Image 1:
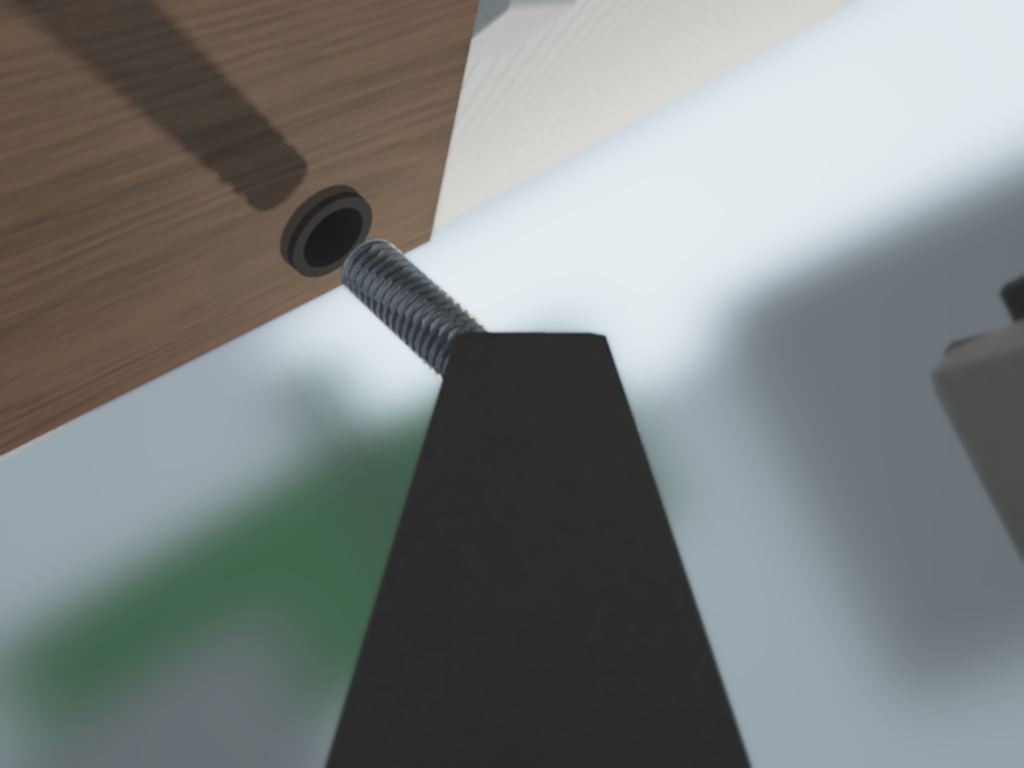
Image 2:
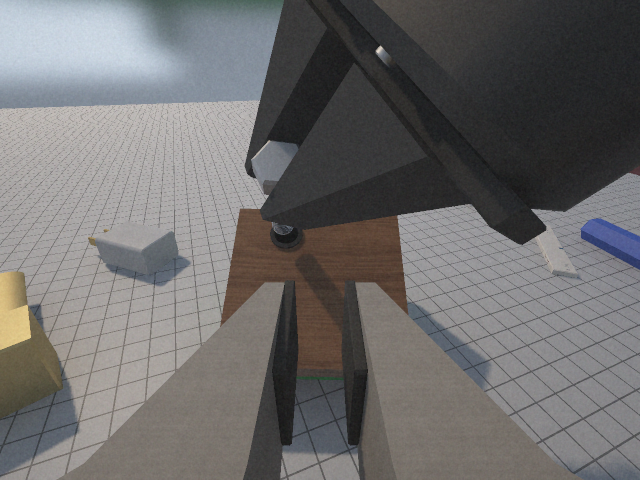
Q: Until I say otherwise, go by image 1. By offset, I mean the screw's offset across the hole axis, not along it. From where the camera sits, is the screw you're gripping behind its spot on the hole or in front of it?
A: Behind

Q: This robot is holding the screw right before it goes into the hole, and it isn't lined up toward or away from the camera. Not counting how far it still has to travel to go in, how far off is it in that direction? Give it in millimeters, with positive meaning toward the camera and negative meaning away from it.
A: -0.7 mm

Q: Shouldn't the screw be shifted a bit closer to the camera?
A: Yes

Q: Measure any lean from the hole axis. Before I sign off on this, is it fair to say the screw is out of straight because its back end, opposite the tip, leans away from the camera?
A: No

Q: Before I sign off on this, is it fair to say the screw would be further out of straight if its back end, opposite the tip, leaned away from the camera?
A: No
